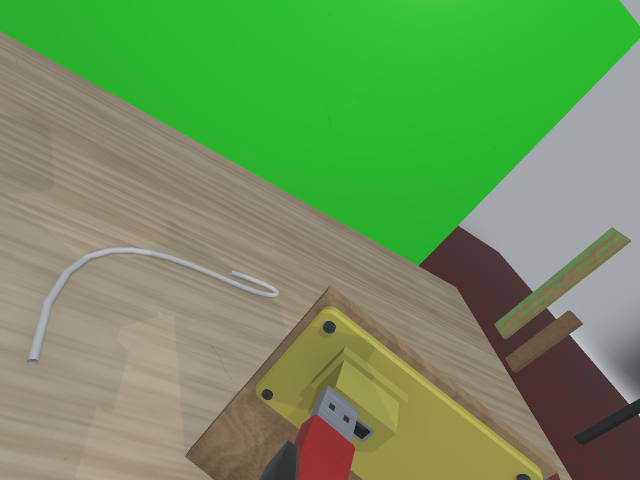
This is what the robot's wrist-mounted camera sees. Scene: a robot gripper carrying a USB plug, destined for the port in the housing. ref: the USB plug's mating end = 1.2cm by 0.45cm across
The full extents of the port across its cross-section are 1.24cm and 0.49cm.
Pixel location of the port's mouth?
[350, 423]
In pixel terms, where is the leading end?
[339, 401]
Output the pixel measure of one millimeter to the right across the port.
3.3
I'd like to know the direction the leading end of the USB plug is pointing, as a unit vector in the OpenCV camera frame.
[0.29, -0.36, 0.89]
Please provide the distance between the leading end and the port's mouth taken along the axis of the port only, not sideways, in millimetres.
2.2
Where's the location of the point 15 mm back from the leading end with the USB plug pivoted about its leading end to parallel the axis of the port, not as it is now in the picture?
[327, 443]
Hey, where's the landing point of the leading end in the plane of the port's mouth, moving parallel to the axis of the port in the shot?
[340, 396]
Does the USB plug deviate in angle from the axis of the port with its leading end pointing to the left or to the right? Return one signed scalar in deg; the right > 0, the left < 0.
1
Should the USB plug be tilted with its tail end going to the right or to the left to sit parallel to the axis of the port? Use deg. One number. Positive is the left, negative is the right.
-1
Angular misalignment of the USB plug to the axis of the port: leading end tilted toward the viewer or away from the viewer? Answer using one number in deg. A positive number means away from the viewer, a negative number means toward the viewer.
-3
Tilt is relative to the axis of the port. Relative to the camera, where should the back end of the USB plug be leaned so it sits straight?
Toward the camera
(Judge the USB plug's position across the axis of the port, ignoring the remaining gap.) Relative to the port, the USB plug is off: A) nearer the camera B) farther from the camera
A
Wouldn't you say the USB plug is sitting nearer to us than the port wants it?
Yes
